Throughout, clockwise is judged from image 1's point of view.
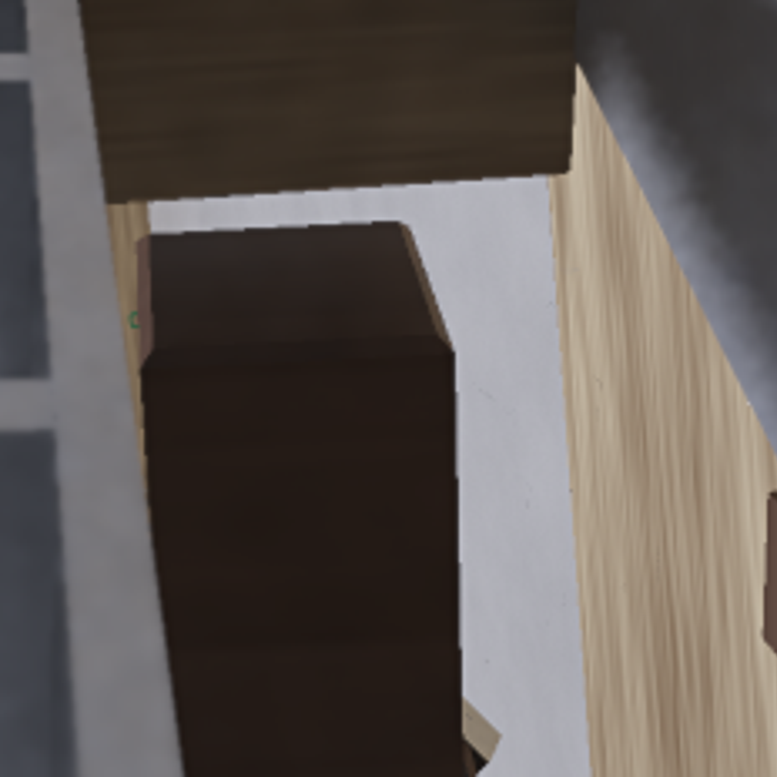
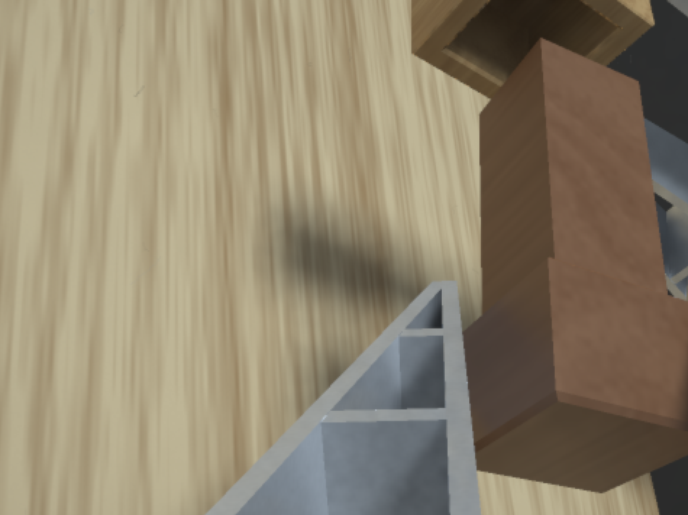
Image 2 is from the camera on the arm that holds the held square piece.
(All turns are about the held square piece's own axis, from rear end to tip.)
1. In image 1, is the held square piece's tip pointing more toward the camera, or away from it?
toward
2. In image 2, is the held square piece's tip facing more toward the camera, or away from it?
away
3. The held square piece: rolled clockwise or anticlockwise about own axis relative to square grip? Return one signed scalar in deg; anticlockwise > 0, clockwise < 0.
28
